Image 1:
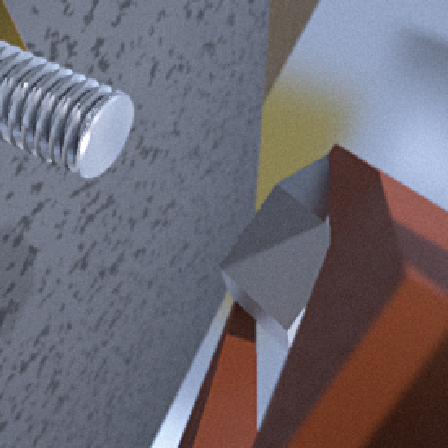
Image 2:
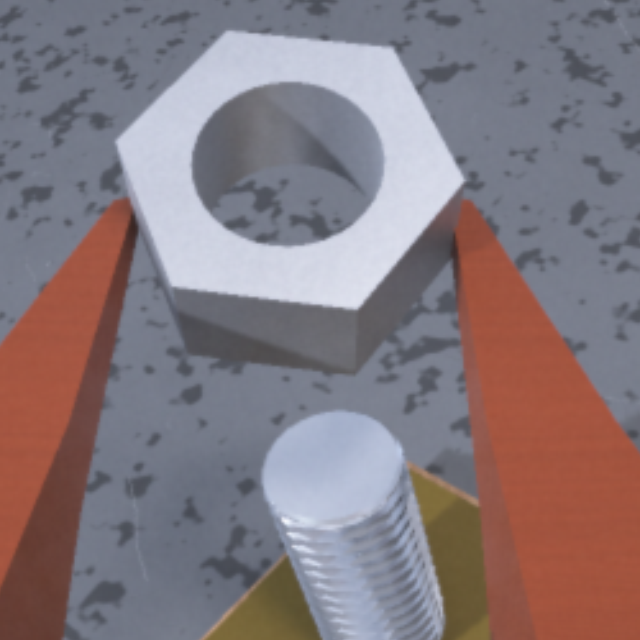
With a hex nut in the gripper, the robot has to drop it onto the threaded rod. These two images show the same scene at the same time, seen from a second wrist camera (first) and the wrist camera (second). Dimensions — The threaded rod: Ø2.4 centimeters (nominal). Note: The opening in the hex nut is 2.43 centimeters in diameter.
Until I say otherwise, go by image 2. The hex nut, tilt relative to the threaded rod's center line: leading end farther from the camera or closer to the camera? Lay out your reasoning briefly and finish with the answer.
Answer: Leading end at (292, 239)
20 mm back along its center line: (287, 162)
If it were straight, that would be at (260, 129)
The difference has a component of 32.6 px closer to the camera
At about 4.94 px/mm, that's 32.6 / 4.94 = 6.6 mm
Its rear end leans asin(6.6 / 20) = 19° that way, so its leading end points farther from the camera
Answer: Farther
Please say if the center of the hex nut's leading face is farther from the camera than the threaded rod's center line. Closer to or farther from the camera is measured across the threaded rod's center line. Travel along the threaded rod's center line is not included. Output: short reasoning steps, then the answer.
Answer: Image 2: leading end at (292, 239), threaded rod at (331, 463)
Image 1: leading end at (280, 224), threaded rod at (109, 137)
Let g be the gap along the axis, d the offset away from image 2's camera, and s the offset to the right in image 2
s ≈ 4.2 mm
In image 2 it looks 31.0 mm out along the axis: 0.61 g + 0.79 d - 0.01 s = 31.0
In image 1 it looks 45.7 mm out along the axis: 0.92 g + 0.33 d + 0.21 s = 45.7
Solving: g = 47.9 mm, d = 2.3 mm
Answer: Yes
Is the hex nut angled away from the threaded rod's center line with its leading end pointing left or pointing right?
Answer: Left
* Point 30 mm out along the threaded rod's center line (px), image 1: (216, 184)
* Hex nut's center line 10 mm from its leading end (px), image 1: (311, 250)
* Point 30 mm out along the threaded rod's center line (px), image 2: (292, 343)
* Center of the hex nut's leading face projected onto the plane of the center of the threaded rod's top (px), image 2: (353, 447)
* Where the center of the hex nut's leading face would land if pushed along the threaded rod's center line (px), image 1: (111, 148)
